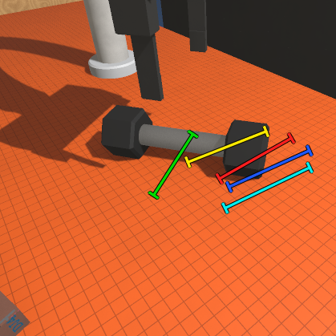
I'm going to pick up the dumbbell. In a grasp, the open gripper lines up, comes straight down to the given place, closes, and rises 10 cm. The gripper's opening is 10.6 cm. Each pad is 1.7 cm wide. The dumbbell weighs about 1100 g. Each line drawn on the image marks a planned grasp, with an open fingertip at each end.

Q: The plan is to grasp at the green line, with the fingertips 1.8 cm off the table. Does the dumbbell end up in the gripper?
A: Yes
